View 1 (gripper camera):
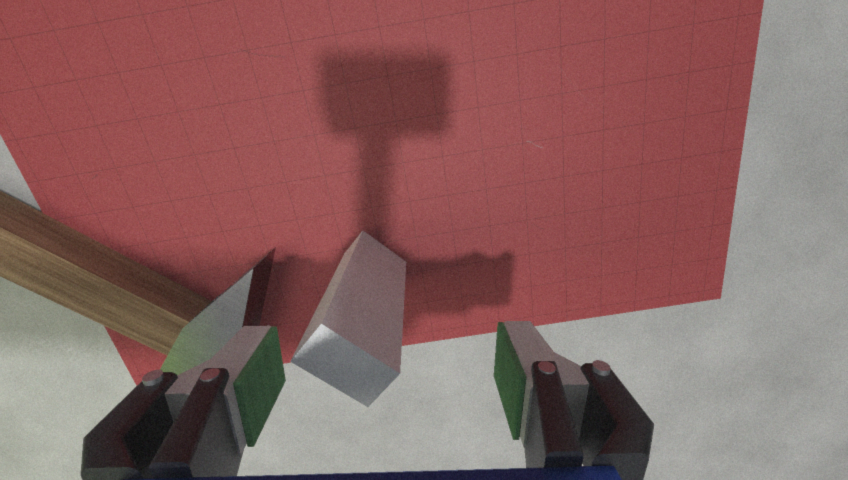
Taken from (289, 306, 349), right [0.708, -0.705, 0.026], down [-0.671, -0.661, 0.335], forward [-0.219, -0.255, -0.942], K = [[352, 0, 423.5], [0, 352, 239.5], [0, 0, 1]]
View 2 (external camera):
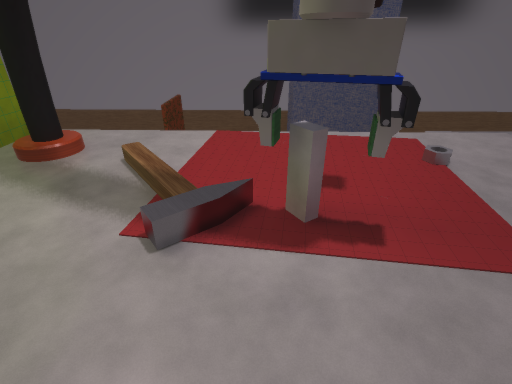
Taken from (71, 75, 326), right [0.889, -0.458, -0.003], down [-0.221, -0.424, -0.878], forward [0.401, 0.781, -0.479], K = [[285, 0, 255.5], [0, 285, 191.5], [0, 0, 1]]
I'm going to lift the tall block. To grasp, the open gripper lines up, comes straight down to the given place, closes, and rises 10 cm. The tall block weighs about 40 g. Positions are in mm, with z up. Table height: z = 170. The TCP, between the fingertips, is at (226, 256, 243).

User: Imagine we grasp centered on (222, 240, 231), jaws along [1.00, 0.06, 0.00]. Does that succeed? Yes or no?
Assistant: No
